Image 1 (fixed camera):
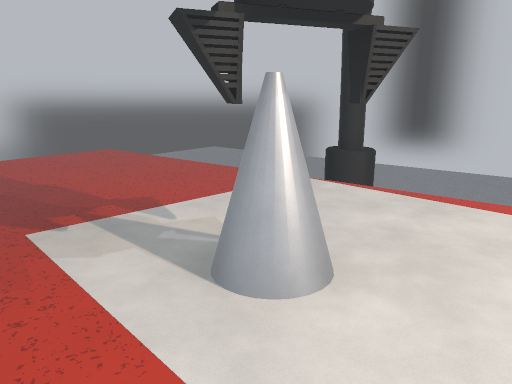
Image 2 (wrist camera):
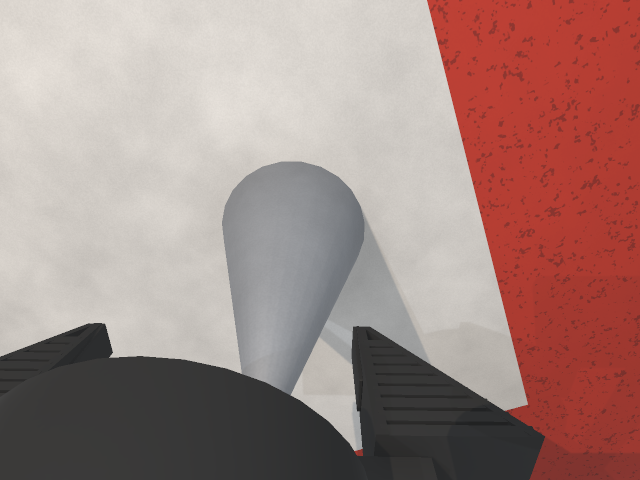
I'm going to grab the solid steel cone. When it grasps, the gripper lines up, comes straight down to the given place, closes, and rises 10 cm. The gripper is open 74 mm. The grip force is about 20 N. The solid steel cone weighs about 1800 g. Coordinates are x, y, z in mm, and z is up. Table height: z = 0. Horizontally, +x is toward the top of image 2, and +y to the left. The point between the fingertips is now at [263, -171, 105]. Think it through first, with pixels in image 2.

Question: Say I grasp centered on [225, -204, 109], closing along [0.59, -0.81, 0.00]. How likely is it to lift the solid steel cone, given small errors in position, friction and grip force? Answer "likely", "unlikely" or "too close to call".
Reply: Open fingertips: [252, 477] and [433, 387]
Their height above the table: 109 mm
Way in: clear.
Between the pads: nothing. They close 20 mm to the side of it.
Answer: unlikely
